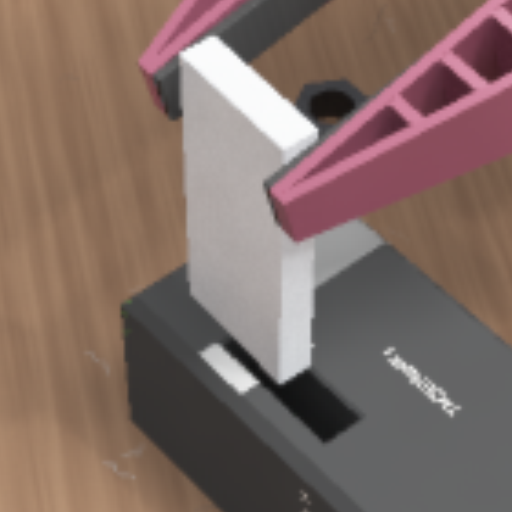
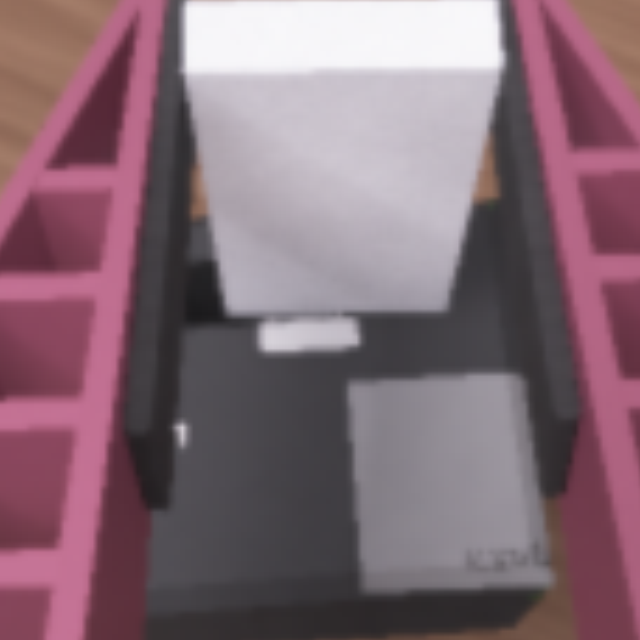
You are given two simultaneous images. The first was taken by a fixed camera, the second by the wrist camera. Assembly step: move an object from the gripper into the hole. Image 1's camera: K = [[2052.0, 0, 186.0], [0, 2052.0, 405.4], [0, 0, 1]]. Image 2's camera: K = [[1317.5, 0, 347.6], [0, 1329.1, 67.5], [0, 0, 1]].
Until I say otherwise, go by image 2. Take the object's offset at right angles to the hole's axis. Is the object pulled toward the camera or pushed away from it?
pulled

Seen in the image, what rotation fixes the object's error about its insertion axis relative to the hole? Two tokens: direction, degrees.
anticlockwise 3

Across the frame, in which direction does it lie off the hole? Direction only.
right

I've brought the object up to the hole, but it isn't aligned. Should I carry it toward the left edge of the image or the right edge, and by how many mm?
The left edge, 10.1 mm
